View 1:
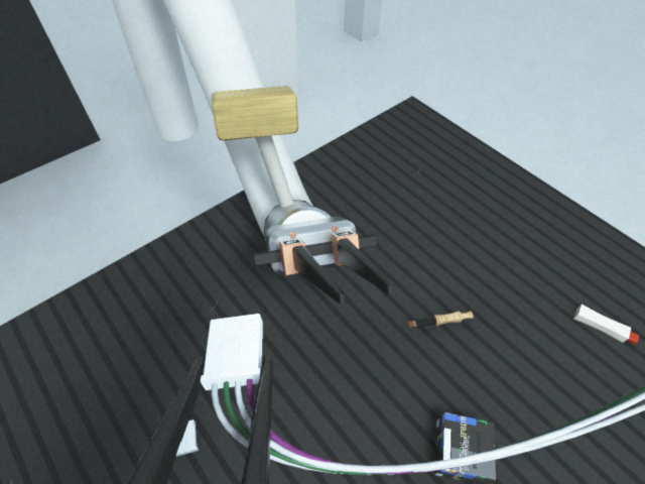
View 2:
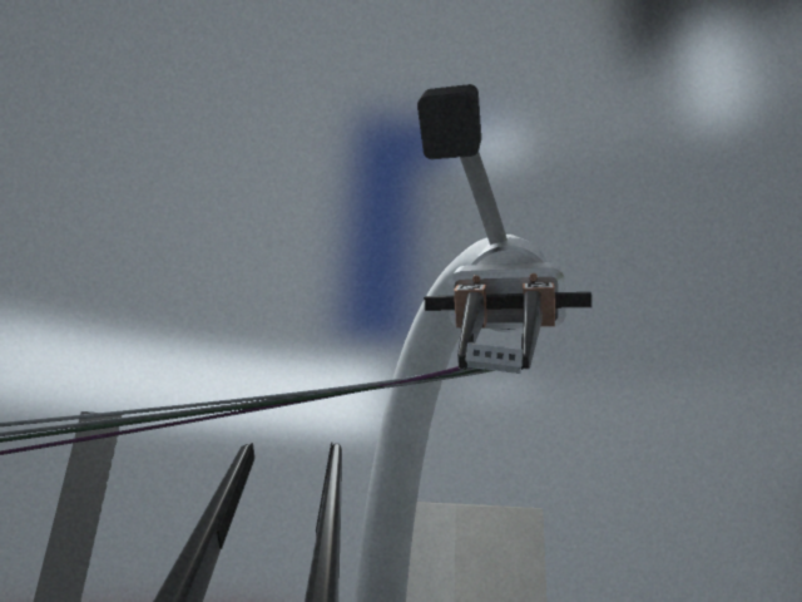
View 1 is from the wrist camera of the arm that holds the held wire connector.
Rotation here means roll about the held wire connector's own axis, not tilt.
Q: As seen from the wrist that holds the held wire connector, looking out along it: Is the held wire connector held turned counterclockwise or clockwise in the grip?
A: Counterclockwise
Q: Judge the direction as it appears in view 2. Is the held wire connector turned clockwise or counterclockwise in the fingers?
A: Clockwise
